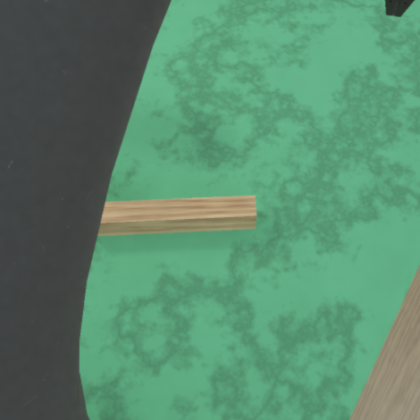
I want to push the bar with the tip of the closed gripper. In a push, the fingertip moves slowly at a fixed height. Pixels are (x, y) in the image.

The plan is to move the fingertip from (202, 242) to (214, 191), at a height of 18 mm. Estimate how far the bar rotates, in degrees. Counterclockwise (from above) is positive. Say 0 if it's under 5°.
30
